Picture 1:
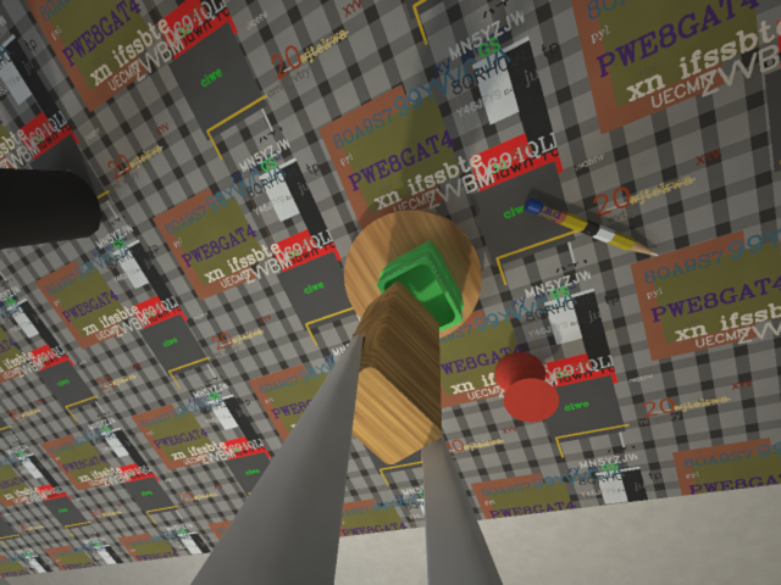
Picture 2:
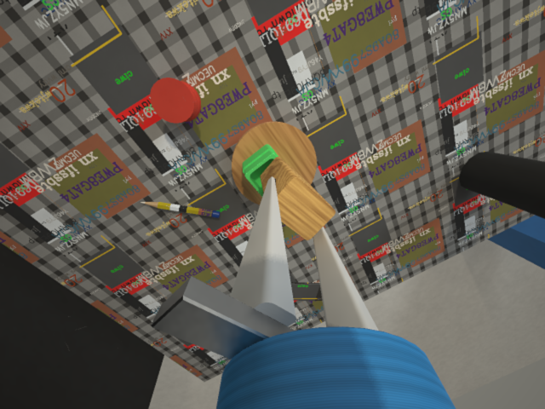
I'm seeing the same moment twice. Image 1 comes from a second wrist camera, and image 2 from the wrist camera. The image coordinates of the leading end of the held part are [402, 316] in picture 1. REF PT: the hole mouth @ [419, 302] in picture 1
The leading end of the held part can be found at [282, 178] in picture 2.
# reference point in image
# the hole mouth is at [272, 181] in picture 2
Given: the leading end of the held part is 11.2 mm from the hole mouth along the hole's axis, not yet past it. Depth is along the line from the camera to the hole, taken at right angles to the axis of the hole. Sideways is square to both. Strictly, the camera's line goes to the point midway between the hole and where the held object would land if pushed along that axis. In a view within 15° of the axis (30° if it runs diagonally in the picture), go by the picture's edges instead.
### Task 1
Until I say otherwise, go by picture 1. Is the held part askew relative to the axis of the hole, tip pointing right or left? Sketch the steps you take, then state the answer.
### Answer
Tip at [402, 316]
50 mm back along its center line: [392, 364]
If it were straight, that would be at [389, 358]
The difference has a component of 5.0 px right
At about 2.13 px/mm, that's 5.0 / 2.13 = 2.3 mm
Its back end leans asin(2.3 / 50) = 3° that way, so its tip points left
Final answer: Left

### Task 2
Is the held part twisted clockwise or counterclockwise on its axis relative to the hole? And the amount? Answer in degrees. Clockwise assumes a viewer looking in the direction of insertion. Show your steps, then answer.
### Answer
Across its tip, its midline runs from [381, 294] to [423, 337]
Matched to the hole, that would run from [386, 290] to [418, 340]
So it's rolled about 12° counterclockwise
Final answer: 12° counterclockwise

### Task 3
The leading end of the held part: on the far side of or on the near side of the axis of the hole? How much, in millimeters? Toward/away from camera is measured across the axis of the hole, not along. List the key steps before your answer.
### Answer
Picture 1: tip at [402, 316], hole at [419, 302]
Picture 2: tip at [282, 178], hole at [272, 181]
Let g be the gap along the axis, d the offset away from picture 1's camera, and s the offset to the right in picture 1
s ≈ -7.7 mm
In picture 1 it looks 11.0 mm out along the axis: 0.36 g + 0.93 d + 0.05 s = 11.0
In picture 2 it looks 1.3 mm out along the axis: 0.35 g - 0.8 d - 0.49 s = 1.3
Solving: g = 11.1 mm, d = 7.9 mm
Final answer: 7.9 mm to the far side

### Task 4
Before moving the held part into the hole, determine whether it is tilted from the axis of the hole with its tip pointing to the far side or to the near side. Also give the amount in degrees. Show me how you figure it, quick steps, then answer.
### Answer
If it were straight, the held part would be seen about 24° from end-on
It's seen about 27° from end-on
Its back end leans 27 - 24 = 3° to the far side, so its tip points to the near side
Final answer: 3° to the near side
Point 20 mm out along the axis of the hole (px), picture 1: [416, 313]
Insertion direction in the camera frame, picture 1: [0.16, -0.30, 0.94]
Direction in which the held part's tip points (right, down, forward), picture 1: [0.13, -0.36, 0.92]
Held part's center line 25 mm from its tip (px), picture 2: [286, 185]
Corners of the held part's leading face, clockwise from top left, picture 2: [277, 155], [305, 180], [287, 200], [258, 177]
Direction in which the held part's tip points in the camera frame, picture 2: [-0.11, -0.35, 0.93]
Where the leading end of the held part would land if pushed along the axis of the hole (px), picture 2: [280, 175]
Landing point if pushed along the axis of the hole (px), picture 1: [405, 309]
